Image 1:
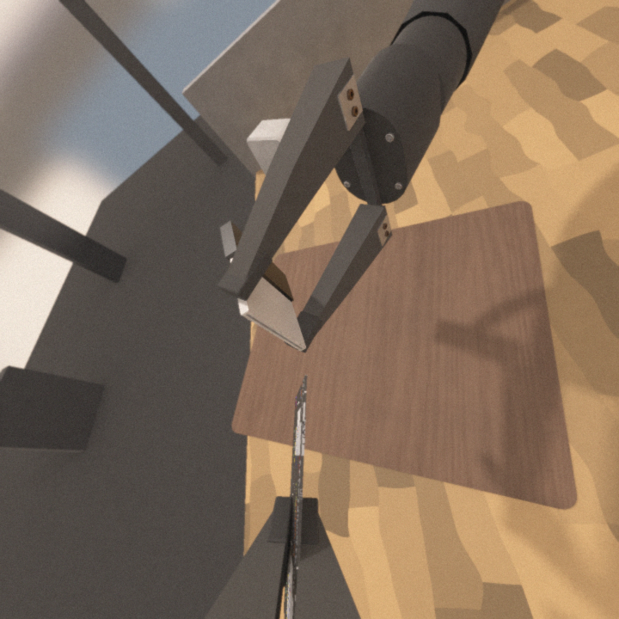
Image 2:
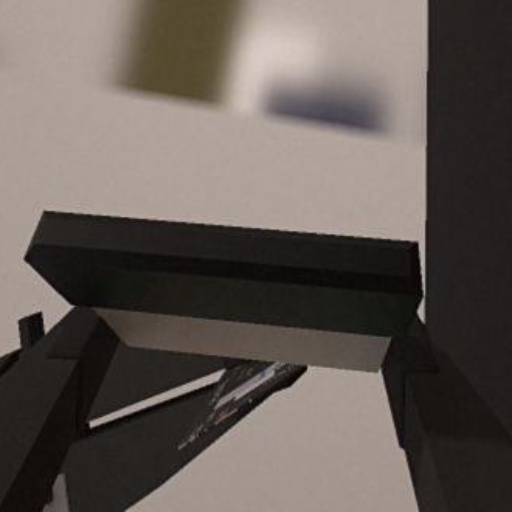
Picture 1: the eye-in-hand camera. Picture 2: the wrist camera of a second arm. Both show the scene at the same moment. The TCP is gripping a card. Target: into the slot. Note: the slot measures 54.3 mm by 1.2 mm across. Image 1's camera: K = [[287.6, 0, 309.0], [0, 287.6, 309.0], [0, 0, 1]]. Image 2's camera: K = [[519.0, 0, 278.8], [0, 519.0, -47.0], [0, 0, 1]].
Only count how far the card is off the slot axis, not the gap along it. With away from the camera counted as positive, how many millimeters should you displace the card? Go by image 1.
-2.3 mm

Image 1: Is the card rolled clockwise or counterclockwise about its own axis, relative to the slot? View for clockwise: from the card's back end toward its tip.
Clockwise

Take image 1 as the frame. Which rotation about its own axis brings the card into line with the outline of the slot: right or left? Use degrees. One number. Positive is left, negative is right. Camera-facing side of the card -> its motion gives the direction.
+32

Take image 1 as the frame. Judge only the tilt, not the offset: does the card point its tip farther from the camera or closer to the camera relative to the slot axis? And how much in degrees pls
Closer, 7°

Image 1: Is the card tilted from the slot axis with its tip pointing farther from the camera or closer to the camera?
Closer

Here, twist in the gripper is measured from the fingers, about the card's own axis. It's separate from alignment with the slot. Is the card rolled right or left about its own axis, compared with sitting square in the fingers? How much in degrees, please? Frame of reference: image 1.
Right, 7°

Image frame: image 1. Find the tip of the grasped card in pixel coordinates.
(300, 388)

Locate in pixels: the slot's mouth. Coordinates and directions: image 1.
(278, 334)

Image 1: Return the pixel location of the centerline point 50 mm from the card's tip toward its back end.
(293, 517)

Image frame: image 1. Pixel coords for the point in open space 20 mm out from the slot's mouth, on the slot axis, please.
(288, 369)

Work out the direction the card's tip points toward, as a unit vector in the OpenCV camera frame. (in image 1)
[0.04, -0.89, 0.45]

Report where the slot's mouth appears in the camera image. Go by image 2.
(251, 348)

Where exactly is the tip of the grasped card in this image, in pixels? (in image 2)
(272, 386)

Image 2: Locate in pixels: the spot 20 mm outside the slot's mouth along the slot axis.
(257, 367)

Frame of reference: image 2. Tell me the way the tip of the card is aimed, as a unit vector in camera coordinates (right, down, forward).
[-0.05, -0.48, -0.88]

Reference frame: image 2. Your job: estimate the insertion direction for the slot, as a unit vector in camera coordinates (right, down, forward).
[-0.04, -0.75, -0.66]

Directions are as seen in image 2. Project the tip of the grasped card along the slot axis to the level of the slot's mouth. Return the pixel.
(264, 359)

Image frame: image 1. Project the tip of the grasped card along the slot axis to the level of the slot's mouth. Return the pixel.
(284, 334)
